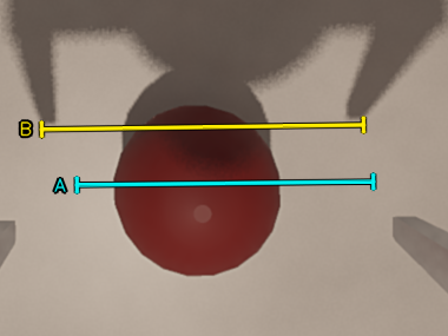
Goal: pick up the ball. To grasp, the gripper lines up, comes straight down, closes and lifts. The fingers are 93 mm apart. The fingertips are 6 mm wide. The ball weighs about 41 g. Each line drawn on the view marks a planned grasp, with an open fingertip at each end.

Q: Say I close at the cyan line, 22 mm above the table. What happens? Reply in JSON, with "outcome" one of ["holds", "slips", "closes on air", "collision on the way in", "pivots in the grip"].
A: {"outcome": "holds"}
